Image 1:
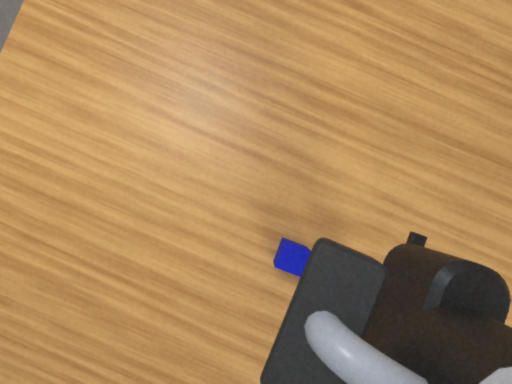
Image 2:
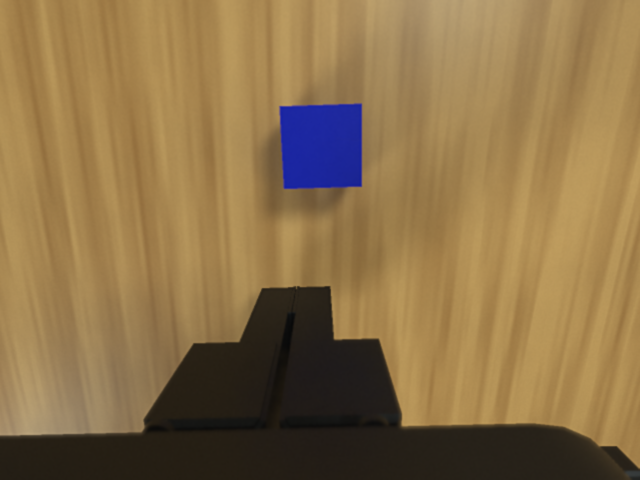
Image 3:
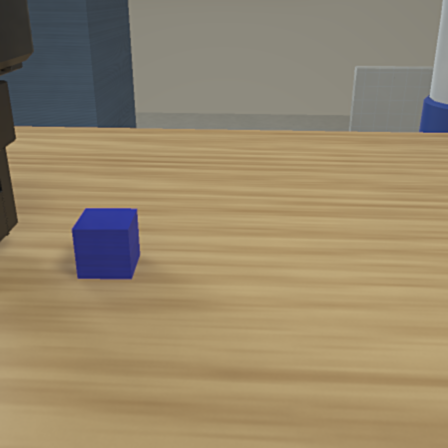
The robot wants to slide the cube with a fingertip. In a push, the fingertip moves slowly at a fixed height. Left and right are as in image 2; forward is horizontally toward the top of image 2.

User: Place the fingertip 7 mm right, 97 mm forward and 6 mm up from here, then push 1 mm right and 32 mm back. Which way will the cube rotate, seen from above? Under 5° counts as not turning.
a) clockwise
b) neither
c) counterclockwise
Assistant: b
